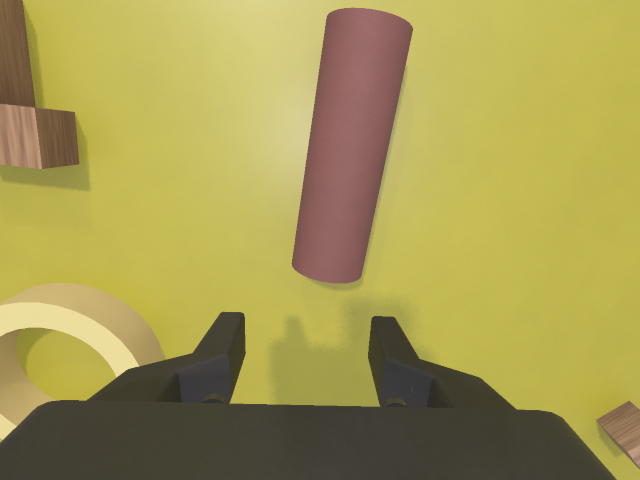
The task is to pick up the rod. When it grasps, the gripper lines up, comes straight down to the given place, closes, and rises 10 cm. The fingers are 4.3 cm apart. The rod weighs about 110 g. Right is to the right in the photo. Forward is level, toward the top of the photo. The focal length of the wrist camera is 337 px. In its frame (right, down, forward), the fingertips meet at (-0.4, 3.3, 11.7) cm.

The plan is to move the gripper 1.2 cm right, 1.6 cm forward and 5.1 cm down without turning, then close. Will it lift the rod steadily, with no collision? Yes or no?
No
